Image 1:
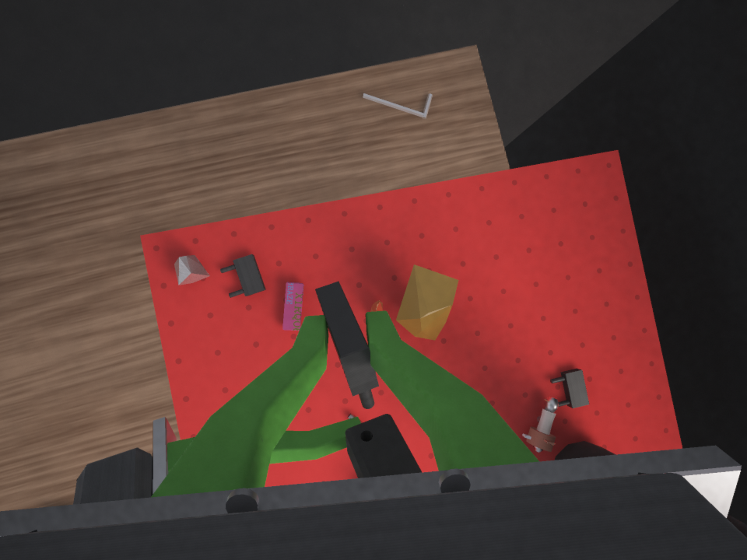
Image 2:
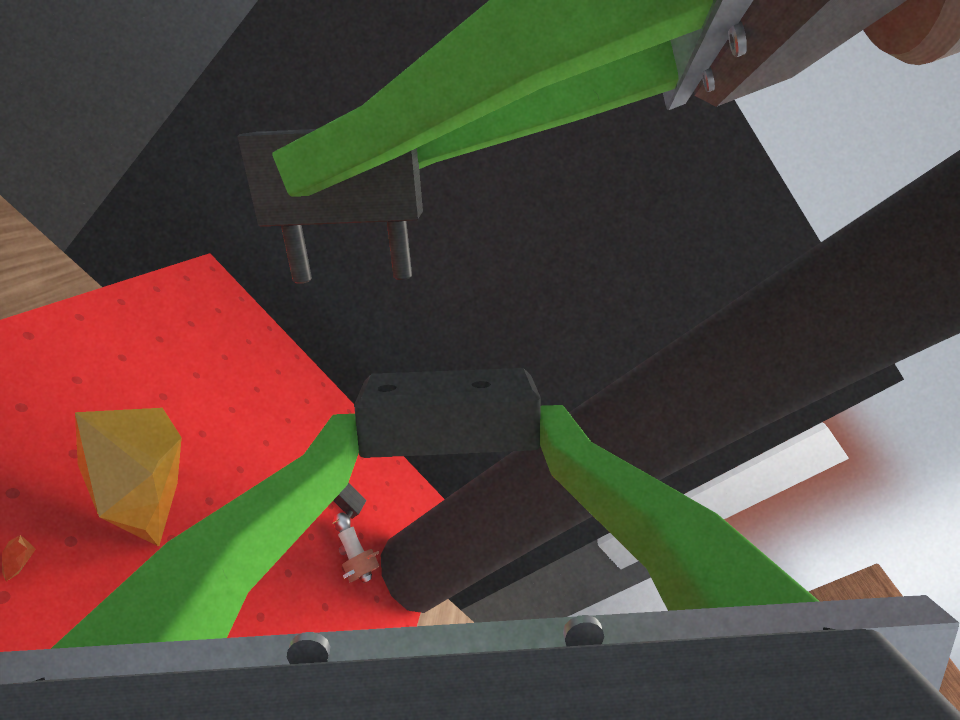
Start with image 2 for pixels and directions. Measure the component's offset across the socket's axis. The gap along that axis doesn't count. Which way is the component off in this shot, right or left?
It's off to the left.
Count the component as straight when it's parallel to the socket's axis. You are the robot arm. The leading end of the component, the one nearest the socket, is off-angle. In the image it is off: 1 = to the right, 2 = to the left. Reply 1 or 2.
1
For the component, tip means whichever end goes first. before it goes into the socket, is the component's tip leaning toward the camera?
no
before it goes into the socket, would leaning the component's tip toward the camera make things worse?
no
